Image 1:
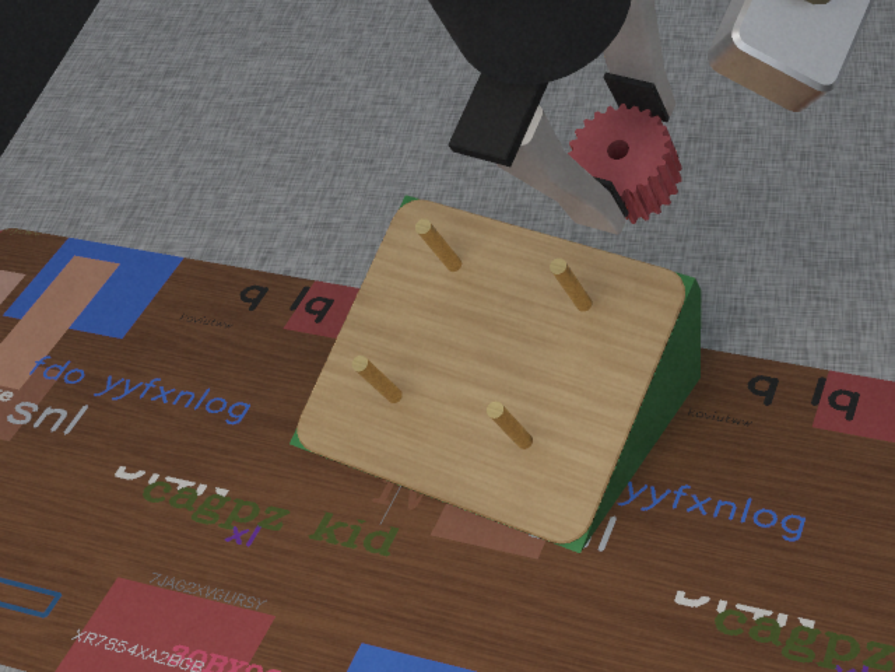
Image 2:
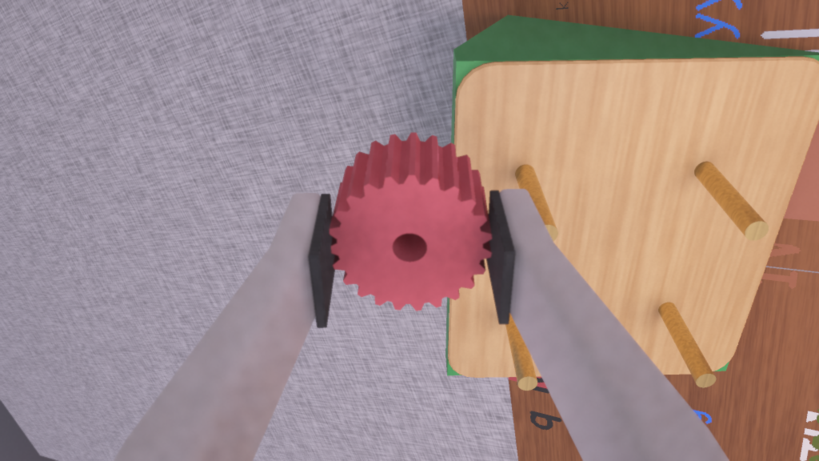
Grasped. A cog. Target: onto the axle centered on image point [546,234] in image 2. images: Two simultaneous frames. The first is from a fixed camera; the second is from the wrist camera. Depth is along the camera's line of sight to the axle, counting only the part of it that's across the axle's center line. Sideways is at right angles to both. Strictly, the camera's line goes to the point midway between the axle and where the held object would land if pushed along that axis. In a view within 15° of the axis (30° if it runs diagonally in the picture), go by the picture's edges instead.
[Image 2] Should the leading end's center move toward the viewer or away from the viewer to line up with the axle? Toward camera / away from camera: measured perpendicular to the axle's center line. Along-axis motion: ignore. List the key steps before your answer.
Image 2: leading end at (411,199), axle at (546,234)
Image 1: leading end at (631,178), axle at (558,266)
Let g be the gap along the axis, d the offset away from image 2's camera, and s the offset to the right in image 2
s ≈ -35.9 mm
In image 2 it looks -21.0 mm out along the axis: 0.58 g + 0.8 d + 0.13 s = -21.0
In image 1 it looks 43.4 mm across the axis (right is positive): -0.74 d - 0.67 s = 43.4
Solving: g = 7.9 mm, d = -26.1 mm
=> Away
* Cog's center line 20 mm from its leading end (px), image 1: (620,154)
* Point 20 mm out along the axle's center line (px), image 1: (543,245)
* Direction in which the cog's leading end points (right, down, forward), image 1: [0.32, 0.39, 0.86]
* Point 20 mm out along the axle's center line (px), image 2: (560,274)
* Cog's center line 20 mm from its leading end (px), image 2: (410,239)
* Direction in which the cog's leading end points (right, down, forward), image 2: [0.03, -0.55, 0.84]
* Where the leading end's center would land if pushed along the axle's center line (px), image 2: (411,185)
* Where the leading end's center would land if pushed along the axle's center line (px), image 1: (636,187)
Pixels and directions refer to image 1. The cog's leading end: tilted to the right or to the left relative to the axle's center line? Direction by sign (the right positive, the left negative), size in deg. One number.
-2
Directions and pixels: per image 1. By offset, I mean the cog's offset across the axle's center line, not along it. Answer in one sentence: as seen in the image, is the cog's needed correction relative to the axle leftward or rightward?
Its needed correction is leftward.
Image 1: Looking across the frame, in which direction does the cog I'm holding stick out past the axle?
To the right.
